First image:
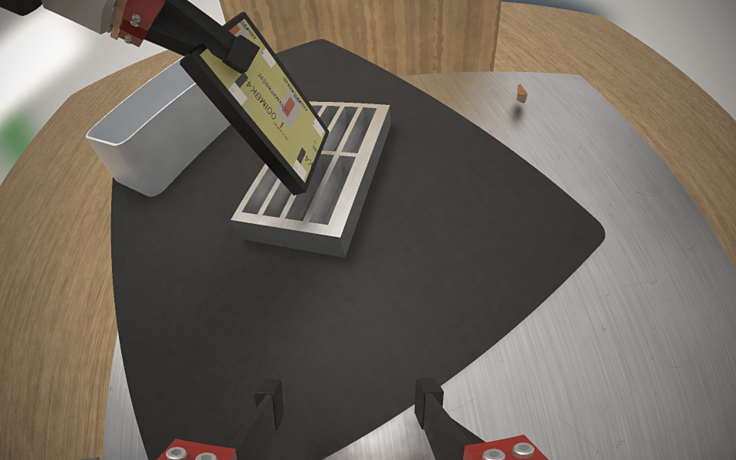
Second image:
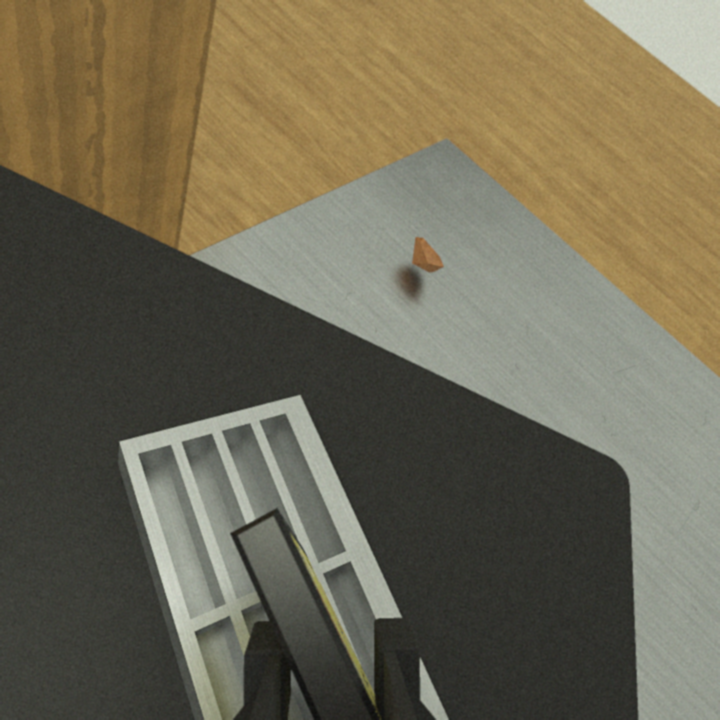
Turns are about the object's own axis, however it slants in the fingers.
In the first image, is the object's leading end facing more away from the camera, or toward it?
Away

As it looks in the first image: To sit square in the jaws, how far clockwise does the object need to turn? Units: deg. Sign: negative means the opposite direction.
28
